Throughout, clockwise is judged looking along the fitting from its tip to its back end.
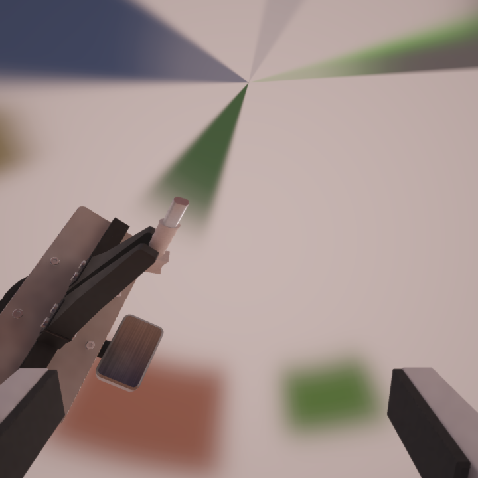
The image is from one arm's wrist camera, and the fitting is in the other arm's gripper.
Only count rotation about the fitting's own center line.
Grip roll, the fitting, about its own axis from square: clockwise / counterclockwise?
Counterclockwise
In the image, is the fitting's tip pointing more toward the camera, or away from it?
Toward
